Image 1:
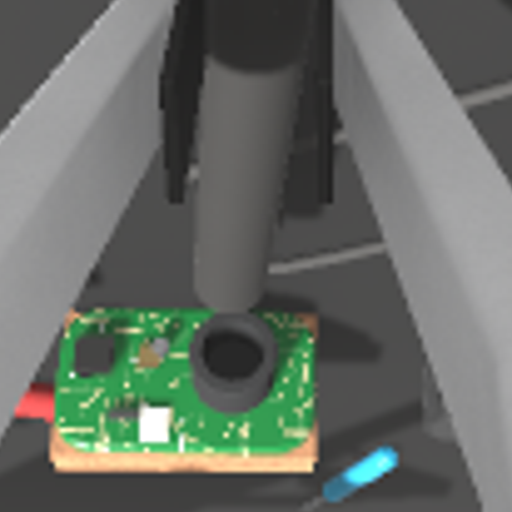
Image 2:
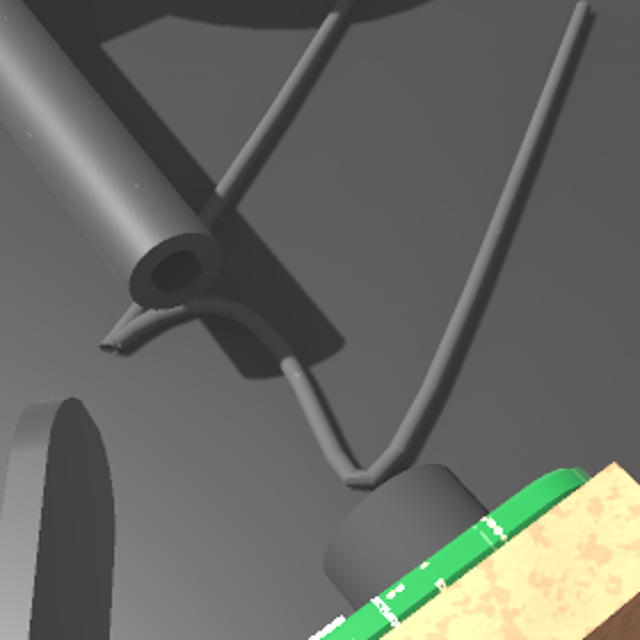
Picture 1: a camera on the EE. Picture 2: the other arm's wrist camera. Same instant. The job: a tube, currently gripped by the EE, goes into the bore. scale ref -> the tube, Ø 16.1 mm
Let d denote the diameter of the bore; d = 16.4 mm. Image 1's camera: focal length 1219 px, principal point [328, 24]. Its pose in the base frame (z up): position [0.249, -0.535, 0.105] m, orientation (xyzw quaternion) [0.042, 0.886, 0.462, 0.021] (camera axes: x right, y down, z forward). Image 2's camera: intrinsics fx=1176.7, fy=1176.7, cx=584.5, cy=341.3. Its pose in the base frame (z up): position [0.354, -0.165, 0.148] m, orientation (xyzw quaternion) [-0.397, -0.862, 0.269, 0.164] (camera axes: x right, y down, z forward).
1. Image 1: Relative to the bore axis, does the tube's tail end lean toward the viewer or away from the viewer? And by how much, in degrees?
Toward, 0.5°
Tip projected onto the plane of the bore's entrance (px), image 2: [384, 508]
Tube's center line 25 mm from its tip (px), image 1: [235, 230]
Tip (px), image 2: [176, 272]
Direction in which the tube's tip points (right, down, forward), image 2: [0.63, 0.65, -0.42]
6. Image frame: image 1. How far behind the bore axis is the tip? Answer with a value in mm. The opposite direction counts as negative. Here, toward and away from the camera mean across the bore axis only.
-4.2
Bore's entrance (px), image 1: [233, 350]
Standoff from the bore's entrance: 56.2 mm
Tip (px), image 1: [230, 279]
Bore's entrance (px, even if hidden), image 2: [388, 521]
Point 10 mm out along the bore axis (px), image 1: [233, 336]
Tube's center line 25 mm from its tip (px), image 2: [106, 180]
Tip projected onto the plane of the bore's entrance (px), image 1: [231, 366]
